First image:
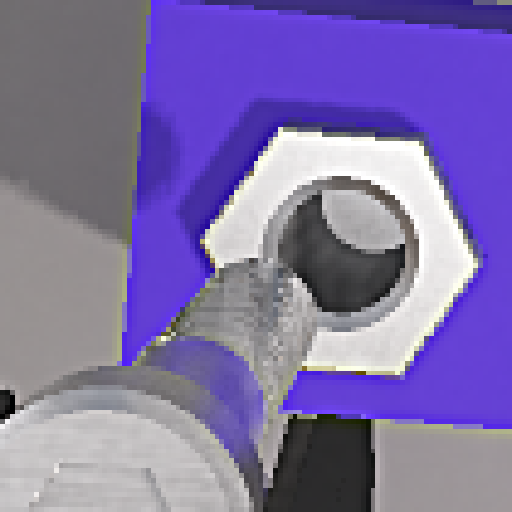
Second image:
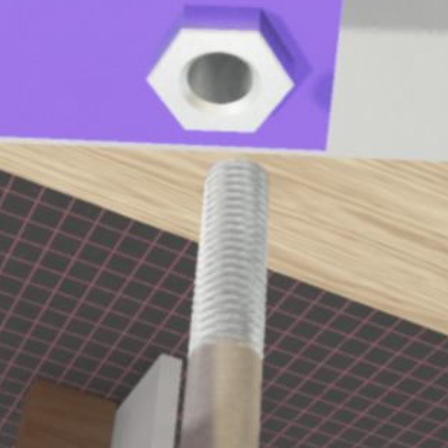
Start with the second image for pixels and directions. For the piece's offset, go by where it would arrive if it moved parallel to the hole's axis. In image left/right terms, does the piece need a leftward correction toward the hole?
Yes
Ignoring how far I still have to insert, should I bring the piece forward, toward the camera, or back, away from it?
I should bring it back.
